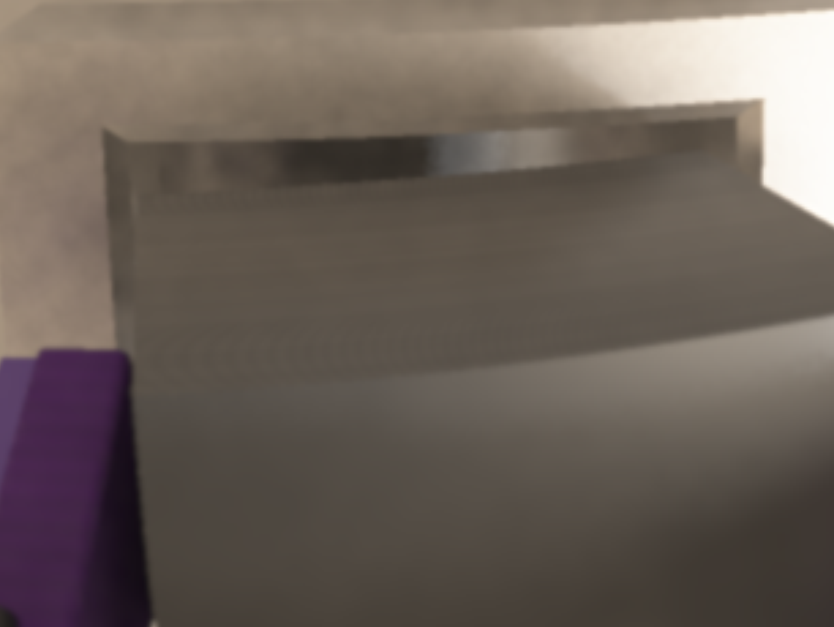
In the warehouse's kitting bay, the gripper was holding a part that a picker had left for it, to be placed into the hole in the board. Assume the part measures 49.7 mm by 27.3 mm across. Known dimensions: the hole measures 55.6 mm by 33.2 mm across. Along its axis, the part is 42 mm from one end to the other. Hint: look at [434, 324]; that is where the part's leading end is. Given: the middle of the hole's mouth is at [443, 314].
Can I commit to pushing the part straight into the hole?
No. Tilt the part's tail end 6° left, pivoting on its leading end. Then push it straight in.

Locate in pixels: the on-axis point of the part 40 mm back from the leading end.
[566, 544]

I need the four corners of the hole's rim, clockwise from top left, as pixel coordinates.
[125, 147], [744, 120], [730, 449], [147, 482]

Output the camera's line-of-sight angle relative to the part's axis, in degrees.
24°

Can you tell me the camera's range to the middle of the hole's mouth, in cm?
12.6 cm

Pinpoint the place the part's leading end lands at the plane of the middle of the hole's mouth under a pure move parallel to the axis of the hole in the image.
[430, 308]
